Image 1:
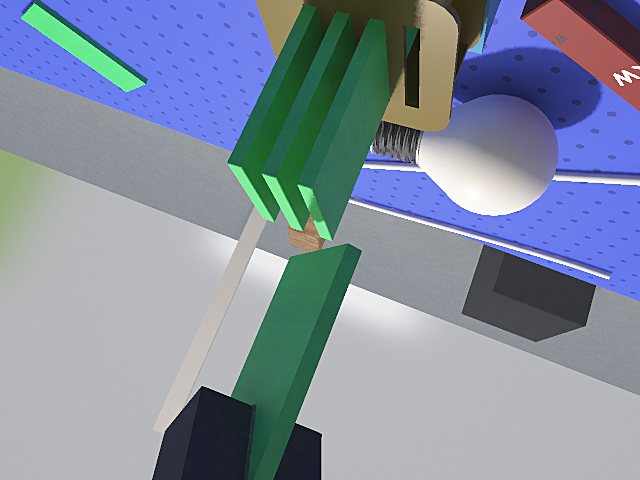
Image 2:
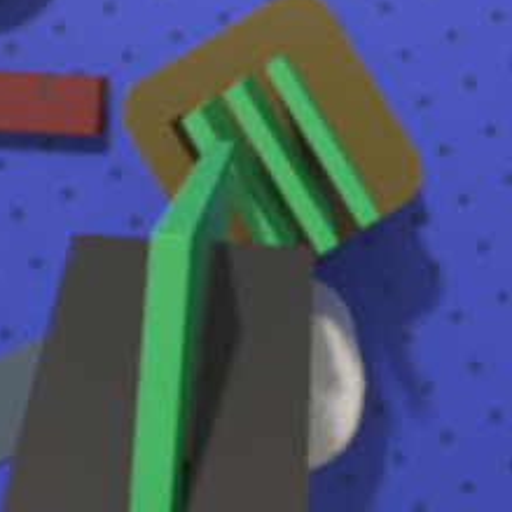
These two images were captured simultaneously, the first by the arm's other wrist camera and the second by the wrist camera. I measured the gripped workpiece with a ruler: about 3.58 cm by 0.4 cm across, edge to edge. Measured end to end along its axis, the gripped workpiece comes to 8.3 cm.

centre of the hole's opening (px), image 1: (411, 71)
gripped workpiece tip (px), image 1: (322, 253)
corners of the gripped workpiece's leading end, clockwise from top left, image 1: (290, 256), (347, 242), (362, 250), (302, 262)
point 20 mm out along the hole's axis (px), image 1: (388, 130)
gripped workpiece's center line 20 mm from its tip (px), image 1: (292, 327)
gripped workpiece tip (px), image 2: (215, 240)
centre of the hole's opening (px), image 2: (214, 182)
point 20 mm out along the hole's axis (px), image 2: (208, 196)
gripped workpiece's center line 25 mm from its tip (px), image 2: (204, 274)
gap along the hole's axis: 60.2 mm
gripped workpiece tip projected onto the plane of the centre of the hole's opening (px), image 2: (232, 187)
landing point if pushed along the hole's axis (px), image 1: (401, 60)
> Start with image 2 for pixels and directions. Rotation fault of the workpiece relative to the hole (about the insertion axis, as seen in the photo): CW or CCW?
CW
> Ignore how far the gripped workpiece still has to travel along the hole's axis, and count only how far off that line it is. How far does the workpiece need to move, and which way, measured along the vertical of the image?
1.4 mm toward the top
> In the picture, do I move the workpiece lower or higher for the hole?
Move it higher in the picture.
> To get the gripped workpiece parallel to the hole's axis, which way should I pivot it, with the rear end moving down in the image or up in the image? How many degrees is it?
0°
